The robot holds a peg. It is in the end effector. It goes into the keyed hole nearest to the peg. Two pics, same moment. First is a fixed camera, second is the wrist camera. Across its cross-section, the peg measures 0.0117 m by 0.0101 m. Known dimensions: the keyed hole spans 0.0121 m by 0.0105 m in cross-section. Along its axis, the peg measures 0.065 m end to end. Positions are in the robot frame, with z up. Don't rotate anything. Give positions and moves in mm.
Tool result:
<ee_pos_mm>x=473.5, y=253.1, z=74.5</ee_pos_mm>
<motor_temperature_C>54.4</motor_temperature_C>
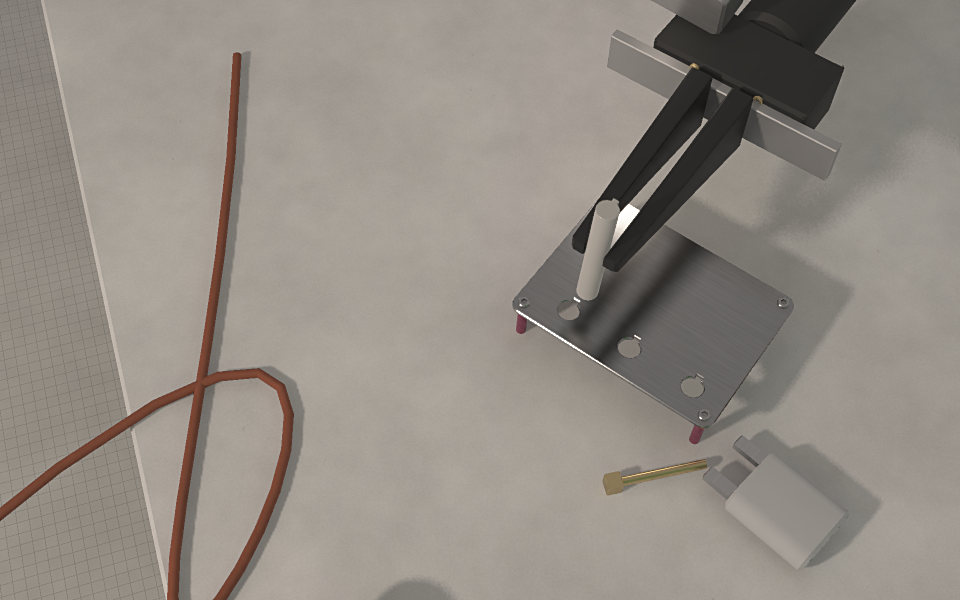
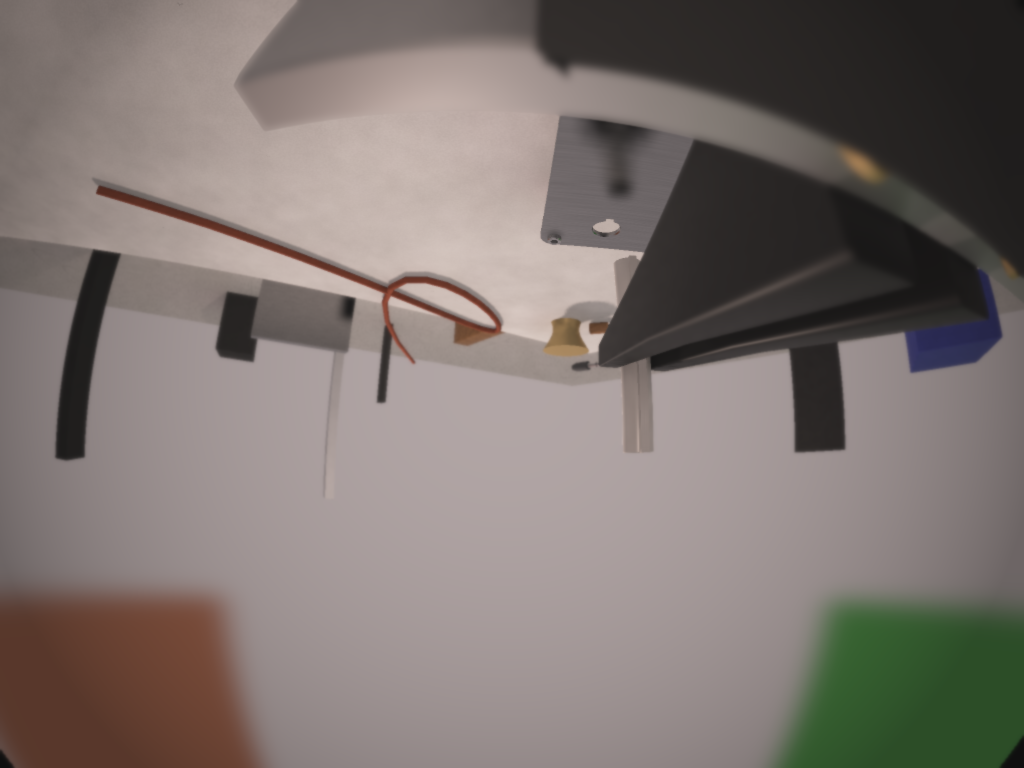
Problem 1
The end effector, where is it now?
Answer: x=473.5, y=253.1, z=74.5
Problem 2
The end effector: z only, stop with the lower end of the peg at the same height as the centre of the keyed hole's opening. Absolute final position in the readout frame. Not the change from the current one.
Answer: x=473.5, y=253.1, z=58.1
